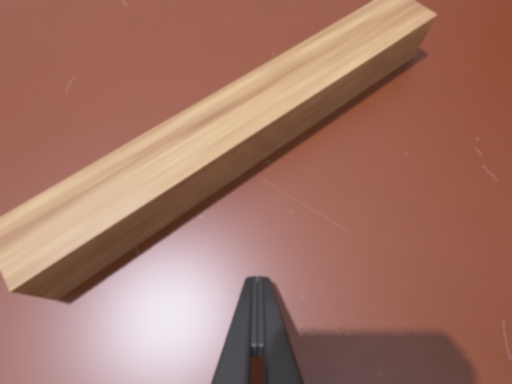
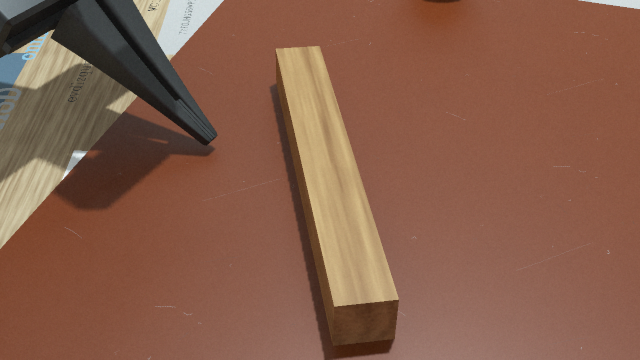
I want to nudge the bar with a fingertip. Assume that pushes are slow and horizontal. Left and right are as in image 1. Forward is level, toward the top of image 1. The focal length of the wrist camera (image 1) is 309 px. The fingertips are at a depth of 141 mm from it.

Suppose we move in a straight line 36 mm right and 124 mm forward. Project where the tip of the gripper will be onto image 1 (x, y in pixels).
(314, 78)

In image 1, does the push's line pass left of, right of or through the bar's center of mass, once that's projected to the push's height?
Right of it

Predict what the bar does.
It slides, and turns counterclockwise by about 10° (seen from above).
